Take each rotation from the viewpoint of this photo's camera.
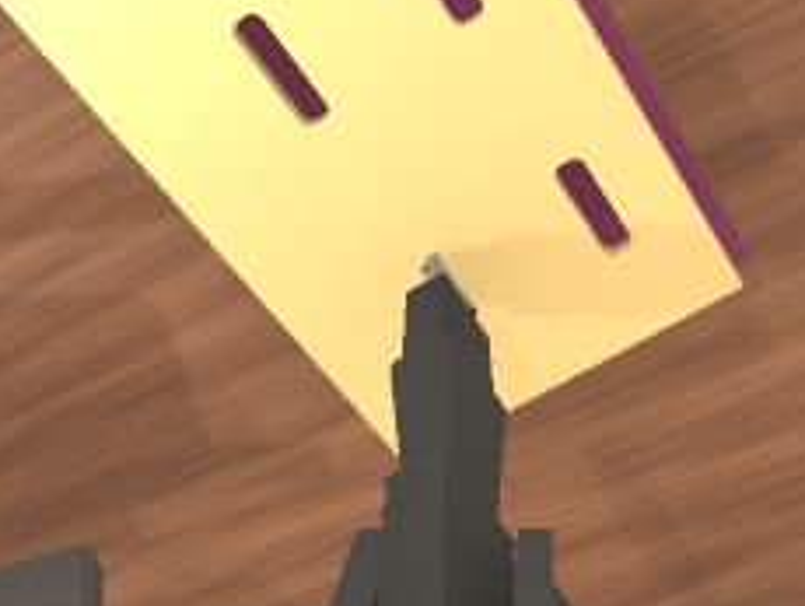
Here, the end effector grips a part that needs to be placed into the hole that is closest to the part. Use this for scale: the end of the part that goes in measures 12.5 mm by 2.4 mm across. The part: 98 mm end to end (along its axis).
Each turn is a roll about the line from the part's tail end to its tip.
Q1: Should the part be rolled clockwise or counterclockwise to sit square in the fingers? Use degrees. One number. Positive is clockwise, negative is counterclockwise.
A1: 29
